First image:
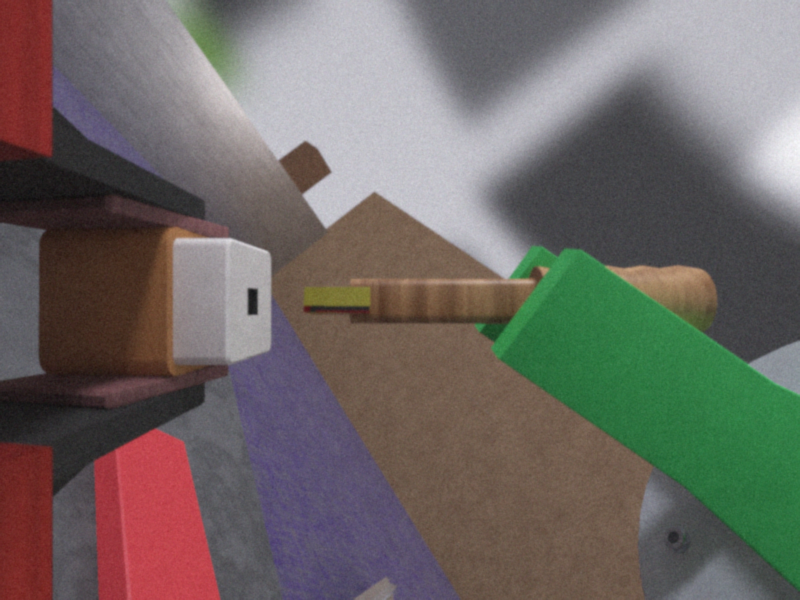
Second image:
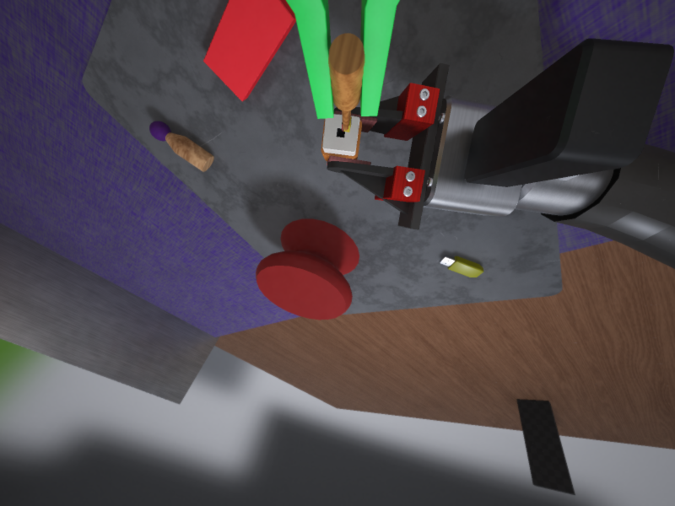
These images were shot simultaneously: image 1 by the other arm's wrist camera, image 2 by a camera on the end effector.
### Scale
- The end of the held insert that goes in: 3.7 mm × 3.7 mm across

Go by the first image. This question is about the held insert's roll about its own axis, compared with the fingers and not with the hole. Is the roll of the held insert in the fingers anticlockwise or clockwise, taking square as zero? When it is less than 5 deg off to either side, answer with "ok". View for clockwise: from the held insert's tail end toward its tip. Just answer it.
clockwise
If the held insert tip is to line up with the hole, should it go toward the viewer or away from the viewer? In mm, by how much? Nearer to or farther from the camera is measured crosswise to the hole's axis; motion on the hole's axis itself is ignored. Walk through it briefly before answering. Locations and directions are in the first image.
The first image: tip at (306, 301), hole at (252, 301)
The second image: tip at (346, 127), hole at (340, 132)
Let g be the gap along the axis, d the offset away from the first image's camera, and s the offset downward in the first image
s ≈ -0.1 mm
In the first image it looks 7.6 mm out along the axis: 0.93 g + 0.36 d = 7.6
In the second image it looks 3.0 mm across the axis (right is positive): -0.97 d + 0.24 s = 3.0
Solving: g = 9.4 mm, d = -3.1 mm
=> away, 3.1 mm
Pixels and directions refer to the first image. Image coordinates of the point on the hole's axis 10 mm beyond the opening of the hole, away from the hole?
(316, 301)
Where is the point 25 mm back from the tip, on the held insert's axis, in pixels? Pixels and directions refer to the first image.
(476, 301)
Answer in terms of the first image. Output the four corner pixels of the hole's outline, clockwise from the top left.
(247, 287), (257, 288), (257, 314), (247, 315)
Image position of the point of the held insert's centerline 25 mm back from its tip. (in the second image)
(346, 105)
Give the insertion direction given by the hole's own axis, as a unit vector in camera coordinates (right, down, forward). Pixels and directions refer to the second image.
[0.05, -0.17, 0.98]
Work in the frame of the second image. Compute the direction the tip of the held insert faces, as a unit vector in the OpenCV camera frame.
[0.04, -0.17, 0.98]
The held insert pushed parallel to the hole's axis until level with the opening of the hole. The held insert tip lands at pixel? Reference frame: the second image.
(346, 133)
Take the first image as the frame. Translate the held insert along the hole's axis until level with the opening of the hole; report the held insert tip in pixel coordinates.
(245, 301)
